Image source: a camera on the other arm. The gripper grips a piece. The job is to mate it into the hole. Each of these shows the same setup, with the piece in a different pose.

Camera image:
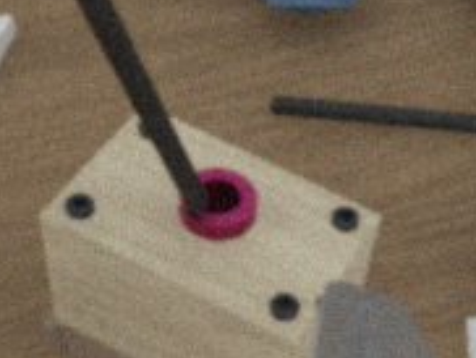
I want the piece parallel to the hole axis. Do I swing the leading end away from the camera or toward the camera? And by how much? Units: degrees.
toward, 8.7°

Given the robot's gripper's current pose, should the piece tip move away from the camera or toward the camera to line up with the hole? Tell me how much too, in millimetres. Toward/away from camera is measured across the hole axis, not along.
away, 2.6 mm

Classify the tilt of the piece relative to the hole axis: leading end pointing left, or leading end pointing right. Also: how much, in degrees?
right, 16.7°

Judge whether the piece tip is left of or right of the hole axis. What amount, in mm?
left, 3.9 mm

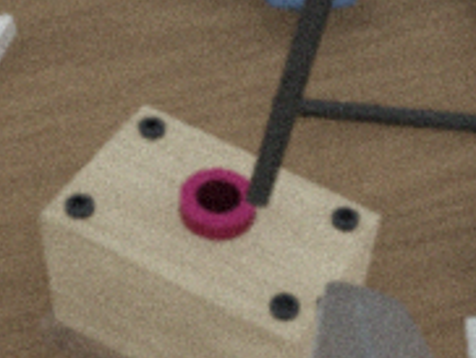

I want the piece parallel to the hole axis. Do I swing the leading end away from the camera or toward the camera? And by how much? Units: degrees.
away, 13.0°

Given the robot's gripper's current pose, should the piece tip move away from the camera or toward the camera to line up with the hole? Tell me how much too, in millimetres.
away, 4.8 mm

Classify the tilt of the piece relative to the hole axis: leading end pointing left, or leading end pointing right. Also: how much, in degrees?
left, 9.8°

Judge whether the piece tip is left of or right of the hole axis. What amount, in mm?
right, 7.3 mm

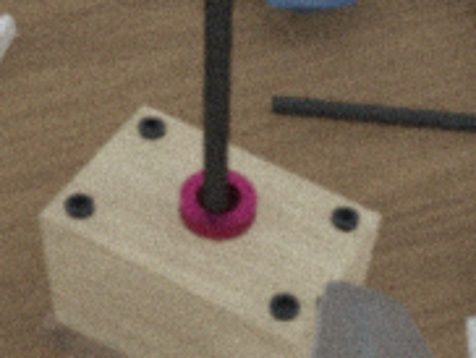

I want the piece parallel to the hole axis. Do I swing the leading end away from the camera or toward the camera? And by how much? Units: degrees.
away, 2.3°

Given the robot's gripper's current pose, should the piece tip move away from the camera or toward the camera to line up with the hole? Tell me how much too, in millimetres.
away, 2.4 mm

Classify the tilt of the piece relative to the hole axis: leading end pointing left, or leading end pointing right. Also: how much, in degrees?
right, 1.4°

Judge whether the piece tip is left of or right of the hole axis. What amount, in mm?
left, 0.6 mm

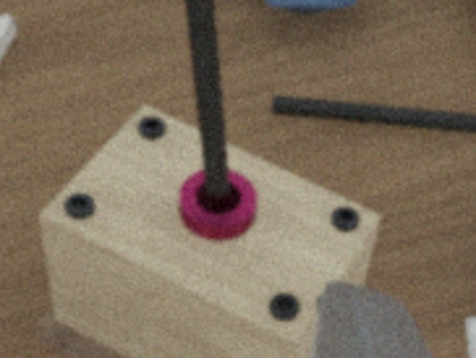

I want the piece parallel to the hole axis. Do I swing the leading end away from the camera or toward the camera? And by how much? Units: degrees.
away, 3.4°

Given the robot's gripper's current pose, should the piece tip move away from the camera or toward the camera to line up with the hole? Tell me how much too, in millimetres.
away, 0.1 mm

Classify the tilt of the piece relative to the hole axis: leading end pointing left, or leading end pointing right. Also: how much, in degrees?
right, 6.2°

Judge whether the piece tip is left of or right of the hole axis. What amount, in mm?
left, 0.2 mm

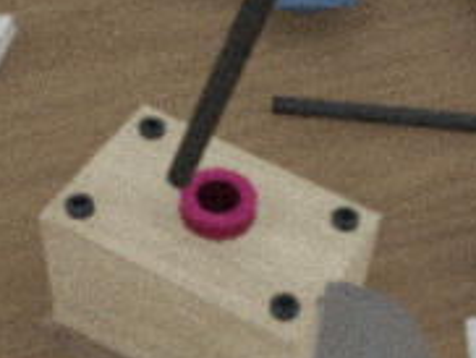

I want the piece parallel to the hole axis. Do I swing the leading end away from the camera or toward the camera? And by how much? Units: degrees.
toward, 1.8°

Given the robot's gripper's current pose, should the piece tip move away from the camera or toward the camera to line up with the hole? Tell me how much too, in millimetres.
away, 4.1 mm

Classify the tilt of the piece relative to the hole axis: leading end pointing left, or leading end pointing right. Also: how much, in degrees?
left, 16.0°

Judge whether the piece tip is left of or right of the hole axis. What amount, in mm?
left, 7.7 mm
